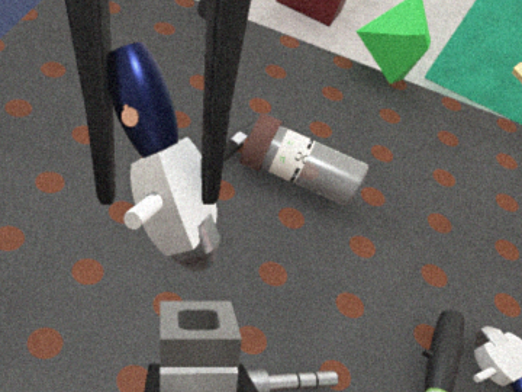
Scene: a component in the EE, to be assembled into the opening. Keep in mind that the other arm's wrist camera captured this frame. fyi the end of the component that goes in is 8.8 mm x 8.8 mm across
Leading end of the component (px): (203, 266)
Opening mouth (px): (198, 318)
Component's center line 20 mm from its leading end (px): (169, 173)
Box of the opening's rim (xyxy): [177, 309, 220, 329]
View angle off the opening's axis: 60°
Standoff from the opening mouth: 15.4 mm
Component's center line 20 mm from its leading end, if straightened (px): (208, 168)
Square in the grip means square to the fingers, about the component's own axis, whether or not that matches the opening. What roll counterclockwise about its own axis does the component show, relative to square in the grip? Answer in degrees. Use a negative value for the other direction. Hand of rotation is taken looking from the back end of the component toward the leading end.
-23
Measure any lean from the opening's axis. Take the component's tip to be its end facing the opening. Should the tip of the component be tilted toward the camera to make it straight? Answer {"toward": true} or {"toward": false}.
{"toward": false}
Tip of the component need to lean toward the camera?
No
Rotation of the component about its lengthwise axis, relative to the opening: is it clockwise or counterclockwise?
Clockwise
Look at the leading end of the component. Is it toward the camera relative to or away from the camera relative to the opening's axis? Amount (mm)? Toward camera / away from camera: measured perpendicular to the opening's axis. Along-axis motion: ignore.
4.7 mm toward
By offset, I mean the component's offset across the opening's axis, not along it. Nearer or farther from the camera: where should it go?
farther
